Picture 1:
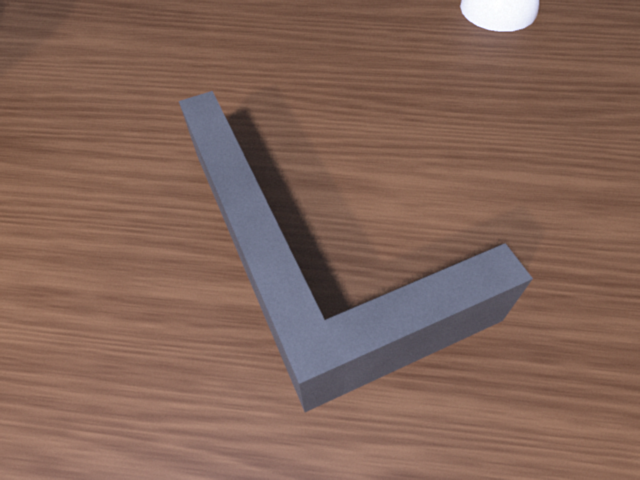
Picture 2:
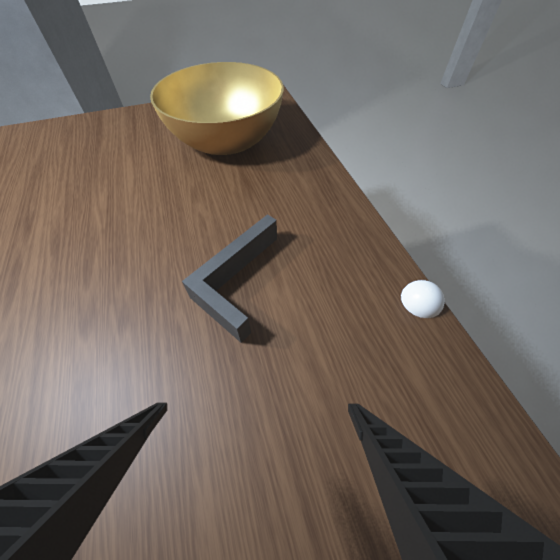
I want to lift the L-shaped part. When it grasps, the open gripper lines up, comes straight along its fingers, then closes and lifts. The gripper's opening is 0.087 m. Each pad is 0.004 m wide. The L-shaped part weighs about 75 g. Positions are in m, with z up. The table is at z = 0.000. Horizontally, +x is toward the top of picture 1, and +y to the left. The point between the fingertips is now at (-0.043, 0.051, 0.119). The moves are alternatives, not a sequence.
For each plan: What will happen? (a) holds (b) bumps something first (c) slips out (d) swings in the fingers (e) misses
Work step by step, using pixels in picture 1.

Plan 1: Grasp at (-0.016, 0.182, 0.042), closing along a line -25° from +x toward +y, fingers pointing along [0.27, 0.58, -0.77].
Open fingertips: (327, 334) and (430, 121)
Their height above the table: 0.042 m
Way in: clear.
Between the pads: nothing. They close 0.011 m short of it.
Answer: e

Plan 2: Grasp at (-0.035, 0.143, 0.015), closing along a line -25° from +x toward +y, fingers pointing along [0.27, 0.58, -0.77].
Open fingertips: (462, 429) and (528, 208)
Their height above the table: 0.015 m
Way in: clear.
The fingers overlap it by 0.009 m from their tips.
They meet a corner or a slope.
That's too steep for friction to hold.
Answer: c

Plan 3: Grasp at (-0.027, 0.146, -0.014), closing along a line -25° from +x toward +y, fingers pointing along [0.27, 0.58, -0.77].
Open fingertips: (433, 425) and (496, 235)
Their height above the table: -0.014 m
Way in: a finger hits the table at (541, 225).
Answer: b
